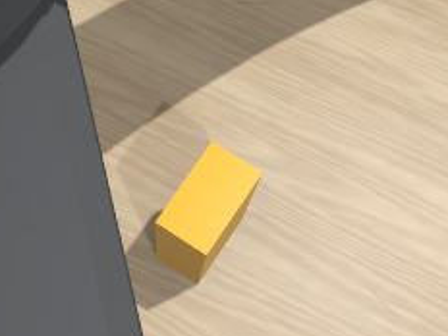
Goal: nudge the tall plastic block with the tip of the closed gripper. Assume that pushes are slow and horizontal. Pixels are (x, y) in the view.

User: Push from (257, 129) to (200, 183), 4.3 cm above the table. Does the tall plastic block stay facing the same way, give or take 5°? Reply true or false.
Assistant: false
